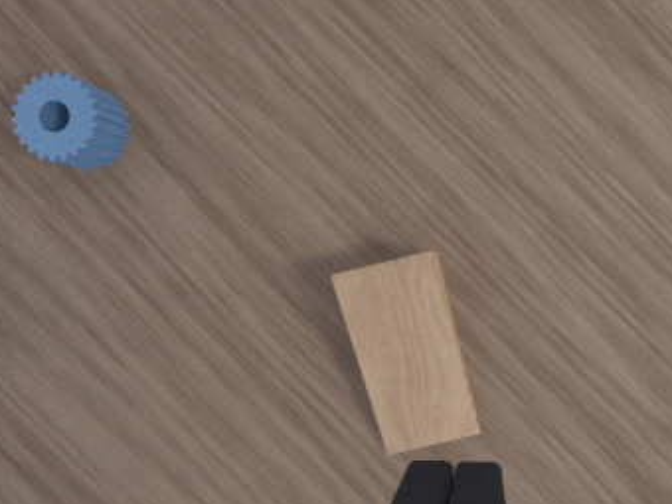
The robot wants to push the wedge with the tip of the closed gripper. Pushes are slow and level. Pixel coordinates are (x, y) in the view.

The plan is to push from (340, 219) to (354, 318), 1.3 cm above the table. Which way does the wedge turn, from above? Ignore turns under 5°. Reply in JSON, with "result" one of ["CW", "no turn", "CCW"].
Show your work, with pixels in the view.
In the view, it goes mostly down.
The center of mass is at (404, 331).
The push's line passes left of the center of mass.
Pushing down, left of the center of mass, turns it counterclockwise.
Answer: {"result": "CCW"}
